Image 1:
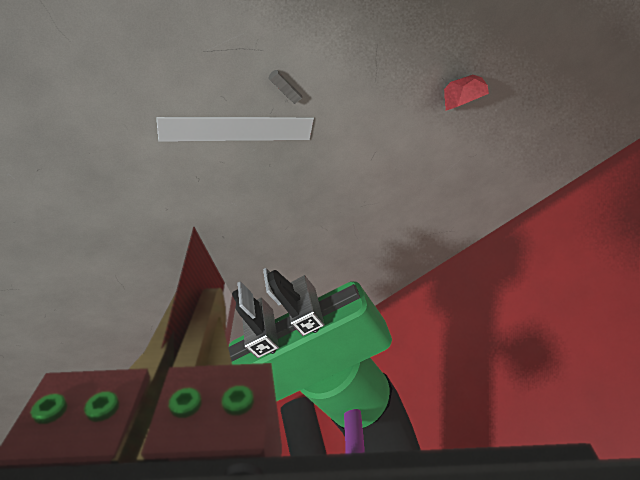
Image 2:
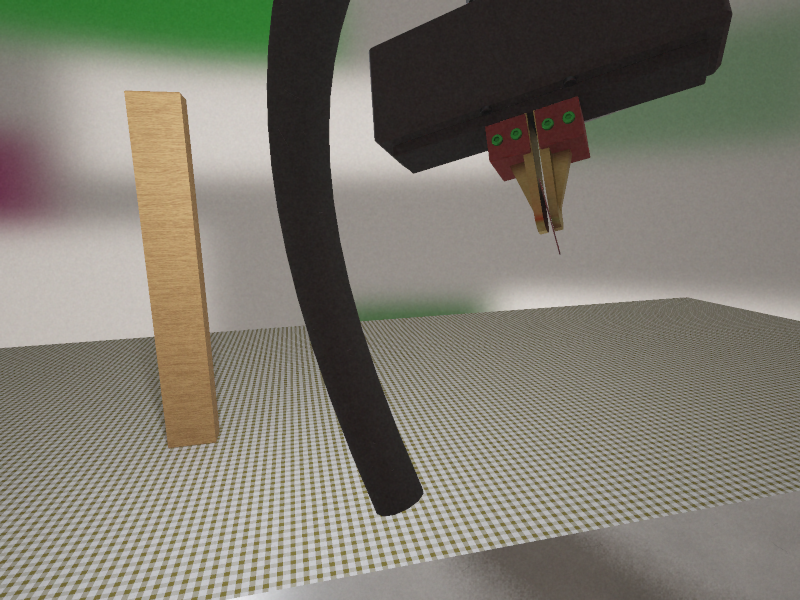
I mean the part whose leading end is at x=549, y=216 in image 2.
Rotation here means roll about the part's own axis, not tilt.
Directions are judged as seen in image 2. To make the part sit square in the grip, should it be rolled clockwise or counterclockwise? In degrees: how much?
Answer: clockwise, 4 deg
